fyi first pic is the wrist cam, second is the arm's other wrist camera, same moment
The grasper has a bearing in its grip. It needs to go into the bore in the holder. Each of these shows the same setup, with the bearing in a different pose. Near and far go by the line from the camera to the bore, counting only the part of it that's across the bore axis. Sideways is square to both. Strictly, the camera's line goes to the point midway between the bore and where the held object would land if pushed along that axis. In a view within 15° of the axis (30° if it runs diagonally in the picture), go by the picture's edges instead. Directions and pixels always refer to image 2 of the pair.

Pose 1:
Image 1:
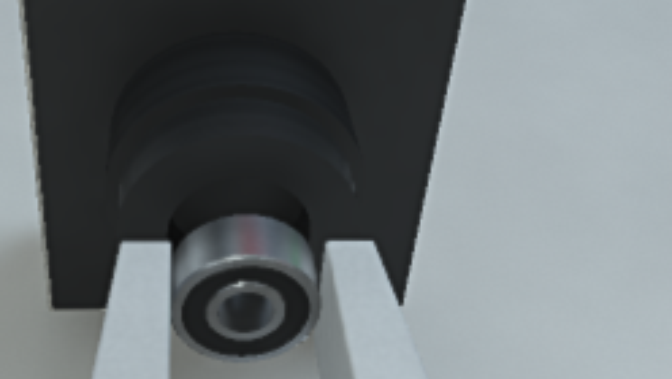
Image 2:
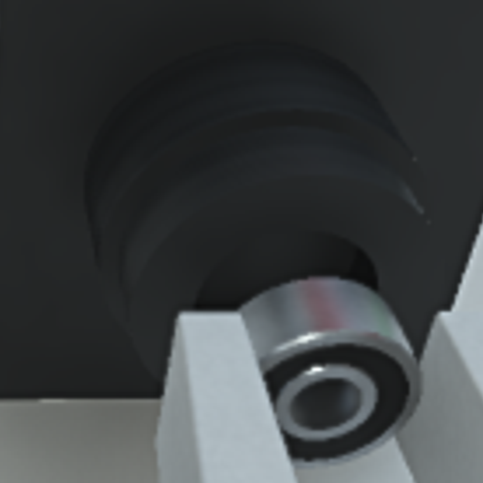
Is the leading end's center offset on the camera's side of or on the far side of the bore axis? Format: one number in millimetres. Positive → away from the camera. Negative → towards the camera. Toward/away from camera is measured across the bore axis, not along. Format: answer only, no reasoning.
0.0
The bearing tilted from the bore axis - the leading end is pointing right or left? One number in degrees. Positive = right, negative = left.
0
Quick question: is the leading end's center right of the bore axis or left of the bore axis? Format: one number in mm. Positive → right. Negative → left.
0.0
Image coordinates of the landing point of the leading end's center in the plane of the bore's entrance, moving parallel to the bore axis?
(286, 303)

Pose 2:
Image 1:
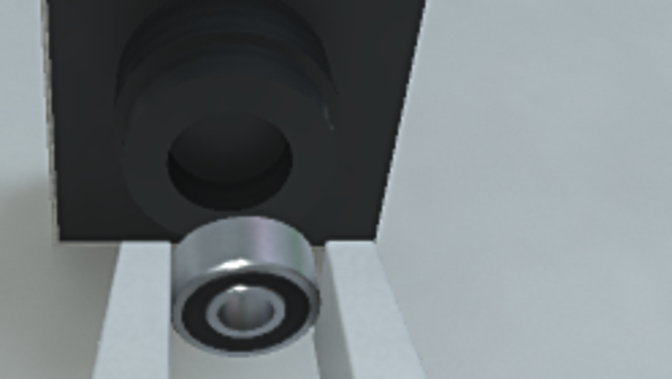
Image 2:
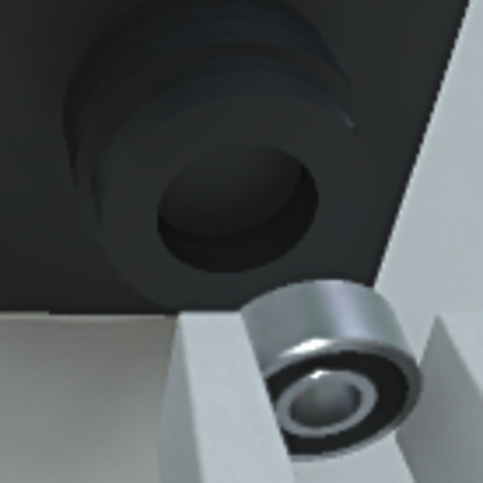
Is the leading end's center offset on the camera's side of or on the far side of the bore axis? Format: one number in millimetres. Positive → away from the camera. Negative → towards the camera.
-3.0
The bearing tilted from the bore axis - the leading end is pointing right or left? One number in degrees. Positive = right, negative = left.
+2
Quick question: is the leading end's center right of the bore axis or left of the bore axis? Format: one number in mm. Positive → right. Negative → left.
+1.5
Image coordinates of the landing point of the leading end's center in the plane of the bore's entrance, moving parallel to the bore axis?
(243, 187)

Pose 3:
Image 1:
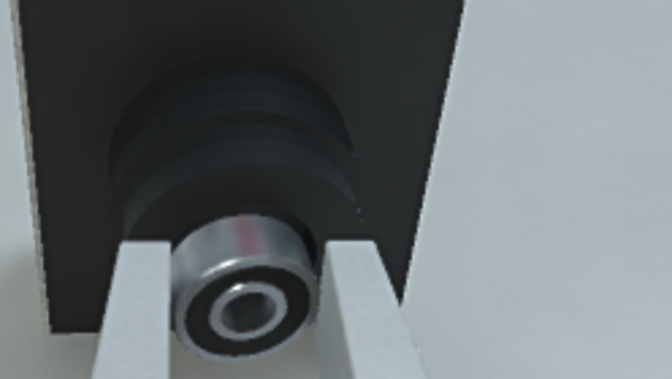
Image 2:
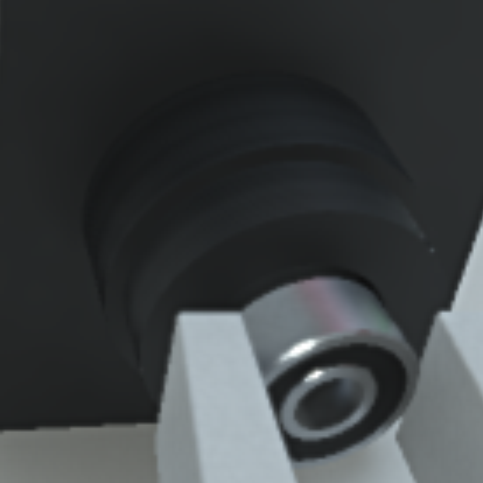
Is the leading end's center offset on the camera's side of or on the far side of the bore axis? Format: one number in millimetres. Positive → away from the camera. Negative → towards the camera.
-3.4
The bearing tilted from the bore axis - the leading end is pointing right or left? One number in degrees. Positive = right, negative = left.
-5
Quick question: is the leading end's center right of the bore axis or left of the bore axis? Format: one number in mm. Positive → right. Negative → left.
-0.3
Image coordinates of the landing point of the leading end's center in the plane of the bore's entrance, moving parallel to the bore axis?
(281, 315)

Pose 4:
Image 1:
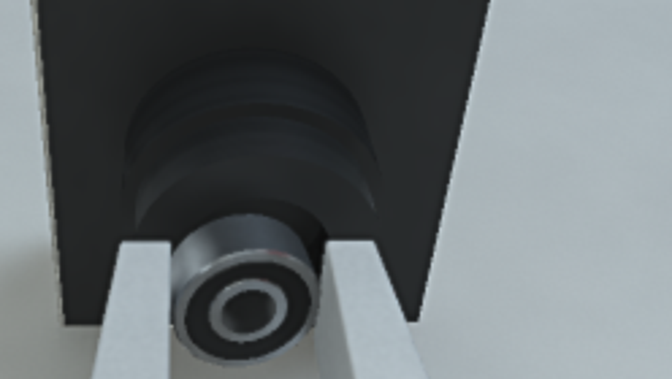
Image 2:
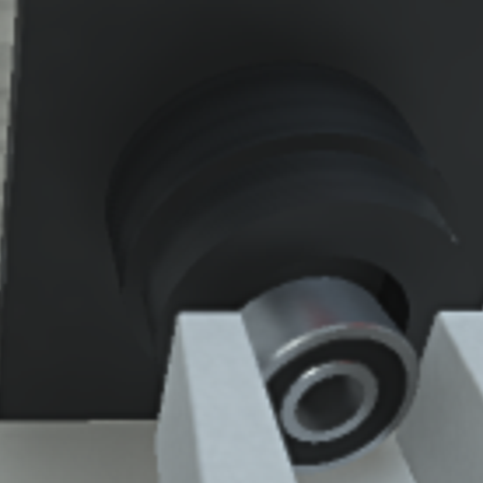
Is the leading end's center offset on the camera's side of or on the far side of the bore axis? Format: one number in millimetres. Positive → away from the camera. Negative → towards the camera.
-1.6
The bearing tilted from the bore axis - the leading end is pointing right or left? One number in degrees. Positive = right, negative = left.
-9
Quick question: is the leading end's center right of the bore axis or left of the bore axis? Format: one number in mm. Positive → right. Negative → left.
-2.4
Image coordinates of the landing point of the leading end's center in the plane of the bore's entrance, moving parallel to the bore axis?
(287, 327)

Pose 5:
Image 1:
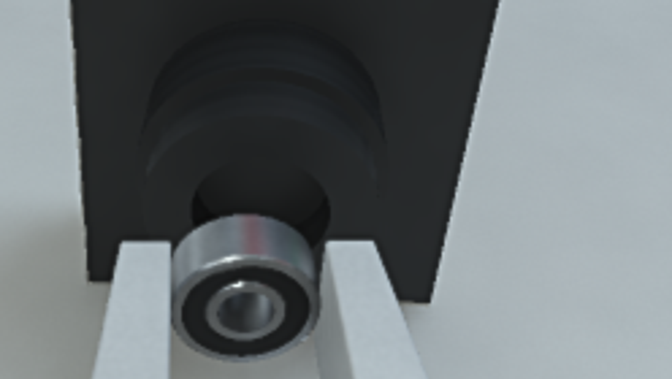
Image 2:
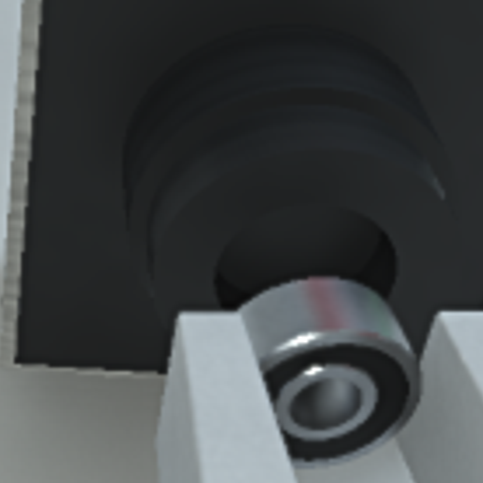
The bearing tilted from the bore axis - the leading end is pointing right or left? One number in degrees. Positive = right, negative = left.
-5
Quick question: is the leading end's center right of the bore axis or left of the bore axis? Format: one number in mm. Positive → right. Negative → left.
-1.8
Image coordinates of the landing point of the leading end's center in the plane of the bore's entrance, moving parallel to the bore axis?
(285, 276)
